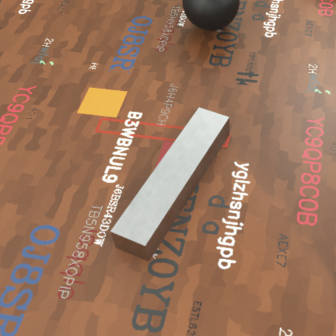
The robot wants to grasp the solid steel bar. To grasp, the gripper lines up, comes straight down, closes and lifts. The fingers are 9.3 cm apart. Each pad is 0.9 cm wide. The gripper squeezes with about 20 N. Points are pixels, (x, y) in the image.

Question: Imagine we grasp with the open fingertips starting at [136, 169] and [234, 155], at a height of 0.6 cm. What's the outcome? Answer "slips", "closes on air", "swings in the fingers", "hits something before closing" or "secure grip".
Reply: swings in the fingers
